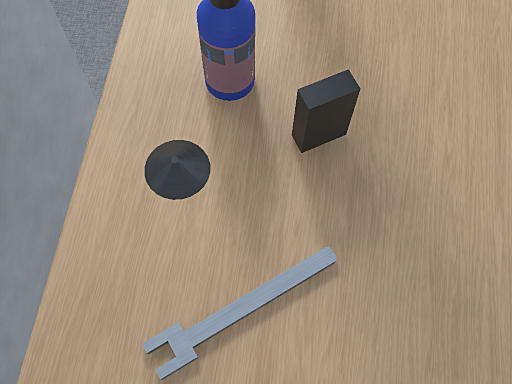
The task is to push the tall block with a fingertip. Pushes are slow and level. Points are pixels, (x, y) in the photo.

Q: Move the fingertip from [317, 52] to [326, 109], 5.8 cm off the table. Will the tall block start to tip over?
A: Yes
